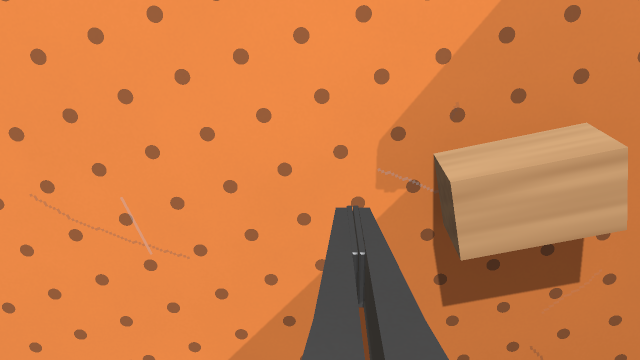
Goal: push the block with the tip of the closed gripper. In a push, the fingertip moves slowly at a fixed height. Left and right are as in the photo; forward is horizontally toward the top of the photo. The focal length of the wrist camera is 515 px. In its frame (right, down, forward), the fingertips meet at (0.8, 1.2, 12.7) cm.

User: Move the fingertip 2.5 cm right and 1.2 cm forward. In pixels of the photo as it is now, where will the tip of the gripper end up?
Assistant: (458, 185)

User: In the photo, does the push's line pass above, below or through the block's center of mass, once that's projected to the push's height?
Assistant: Above it

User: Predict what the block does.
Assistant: It slides, and turns clockwise by about 15° (seen from above).
